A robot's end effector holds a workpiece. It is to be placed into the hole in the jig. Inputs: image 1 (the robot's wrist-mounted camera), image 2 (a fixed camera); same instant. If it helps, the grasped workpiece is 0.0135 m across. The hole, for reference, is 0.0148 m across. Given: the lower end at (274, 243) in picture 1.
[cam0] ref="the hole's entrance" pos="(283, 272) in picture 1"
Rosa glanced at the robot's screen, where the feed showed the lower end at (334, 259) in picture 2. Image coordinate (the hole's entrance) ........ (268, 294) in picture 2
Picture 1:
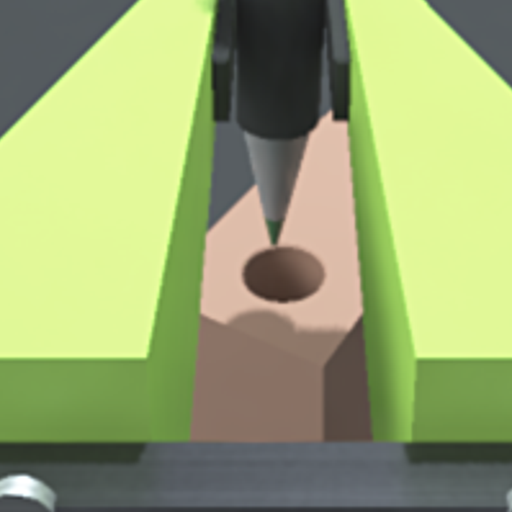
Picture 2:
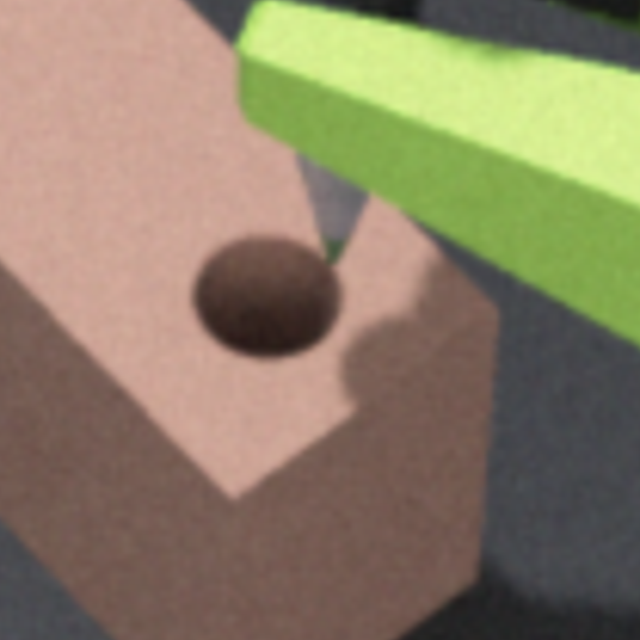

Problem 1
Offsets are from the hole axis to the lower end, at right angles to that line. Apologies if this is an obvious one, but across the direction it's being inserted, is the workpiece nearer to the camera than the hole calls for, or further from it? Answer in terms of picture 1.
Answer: nearer
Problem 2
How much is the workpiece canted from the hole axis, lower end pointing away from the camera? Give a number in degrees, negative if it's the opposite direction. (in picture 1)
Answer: 0
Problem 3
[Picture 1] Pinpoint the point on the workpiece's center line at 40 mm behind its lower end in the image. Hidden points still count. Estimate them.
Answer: (280, 31)
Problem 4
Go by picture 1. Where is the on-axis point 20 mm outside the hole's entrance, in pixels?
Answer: (282, 178)
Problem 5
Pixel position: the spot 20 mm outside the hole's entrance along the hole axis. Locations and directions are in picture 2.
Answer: (270, 181)
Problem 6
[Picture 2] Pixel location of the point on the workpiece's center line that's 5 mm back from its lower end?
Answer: (335, 229)
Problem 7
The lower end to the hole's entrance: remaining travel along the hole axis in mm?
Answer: 12.1 mm
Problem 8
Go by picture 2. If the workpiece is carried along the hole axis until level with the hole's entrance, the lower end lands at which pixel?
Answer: (331, 327)
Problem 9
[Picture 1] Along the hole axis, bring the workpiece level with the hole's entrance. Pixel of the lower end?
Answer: (275, 300)
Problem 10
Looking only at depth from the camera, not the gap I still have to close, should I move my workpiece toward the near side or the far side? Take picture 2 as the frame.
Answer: Toward the far side.
